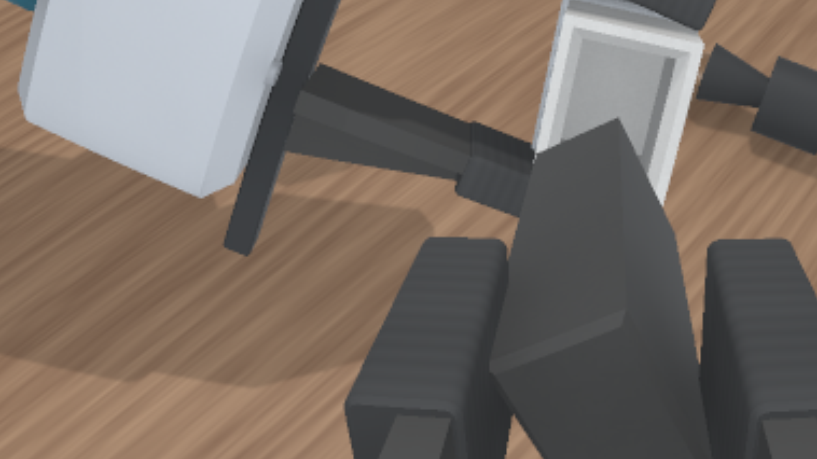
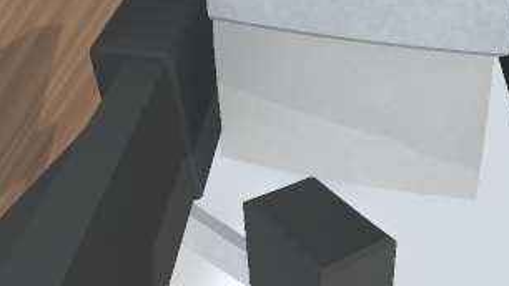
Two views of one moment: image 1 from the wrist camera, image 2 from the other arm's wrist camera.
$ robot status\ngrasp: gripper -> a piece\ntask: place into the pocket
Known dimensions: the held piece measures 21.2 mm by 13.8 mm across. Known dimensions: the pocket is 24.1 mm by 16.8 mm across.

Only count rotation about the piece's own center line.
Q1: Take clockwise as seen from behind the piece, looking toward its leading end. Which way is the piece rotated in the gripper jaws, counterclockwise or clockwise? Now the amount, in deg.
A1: counterclockwise, 25.3°

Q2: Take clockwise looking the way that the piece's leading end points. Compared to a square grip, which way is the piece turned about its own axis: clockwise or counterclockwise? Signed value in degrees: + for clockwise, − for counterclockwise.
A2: -25.3
